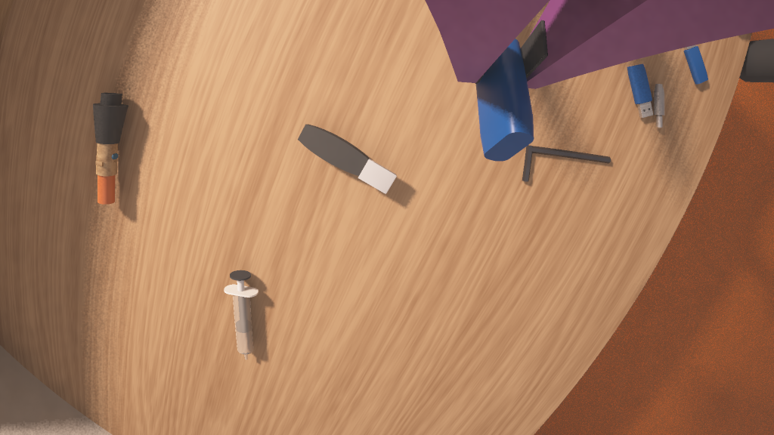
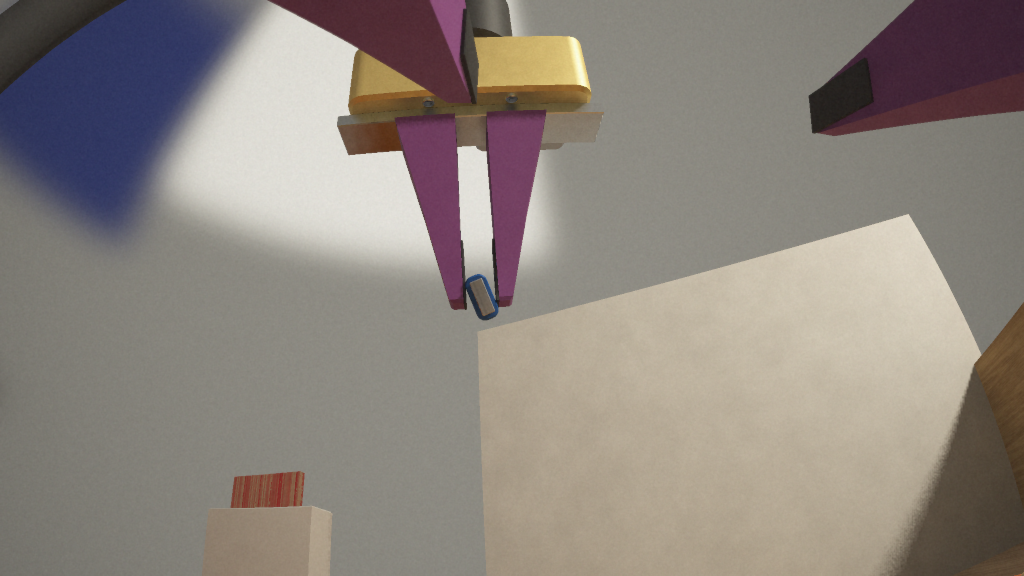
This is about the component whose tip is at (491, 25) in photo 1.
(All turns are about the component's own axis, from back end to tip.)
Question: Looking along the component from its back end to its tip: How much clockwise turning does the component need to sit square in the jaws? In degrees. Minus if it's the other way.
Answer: -19

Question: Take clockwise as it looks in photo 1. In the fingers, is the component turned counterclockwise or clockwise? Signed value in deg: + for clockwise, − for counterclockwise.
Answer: +19

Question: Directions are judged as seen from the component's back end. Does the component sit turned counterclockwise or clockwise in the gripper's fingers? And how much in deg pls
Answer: clockwise, 19°
